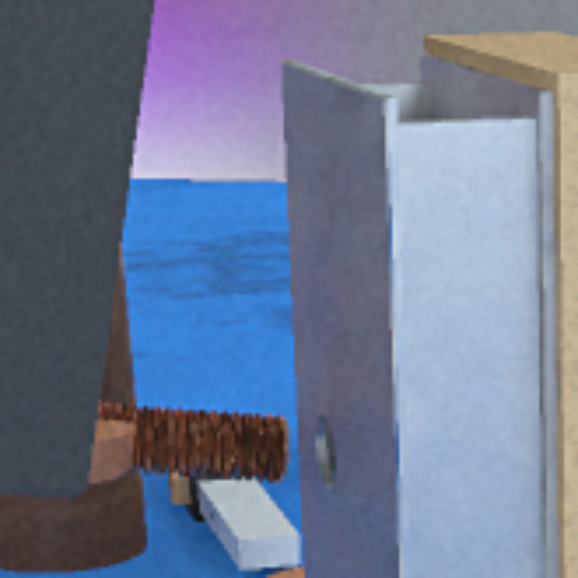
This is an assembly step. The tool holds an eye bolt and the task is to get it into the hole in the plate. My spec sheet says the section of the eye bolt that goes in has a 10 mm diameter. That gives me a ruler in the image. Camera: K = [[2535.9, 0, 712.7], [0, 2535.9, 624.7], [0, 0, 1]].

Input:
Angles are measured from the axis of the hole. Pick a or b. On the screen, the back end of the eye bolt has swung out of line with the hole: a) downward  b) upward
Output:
b

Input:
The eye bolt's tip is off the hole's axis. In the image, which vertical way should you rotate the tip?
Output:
Up

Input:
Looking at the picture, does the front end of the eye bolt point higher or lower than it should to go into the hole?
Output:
lower

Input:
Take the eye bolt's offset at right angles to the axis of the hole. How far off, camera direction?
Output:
10.6 mm too far from the camera.

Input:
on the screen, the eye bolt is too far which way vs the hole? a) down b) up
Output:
b

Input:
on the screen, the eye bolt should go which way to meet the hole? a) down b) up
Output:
a

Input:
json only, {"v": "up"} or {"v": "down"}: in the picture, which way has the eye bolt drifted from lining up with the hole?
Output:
{"v": "up"}
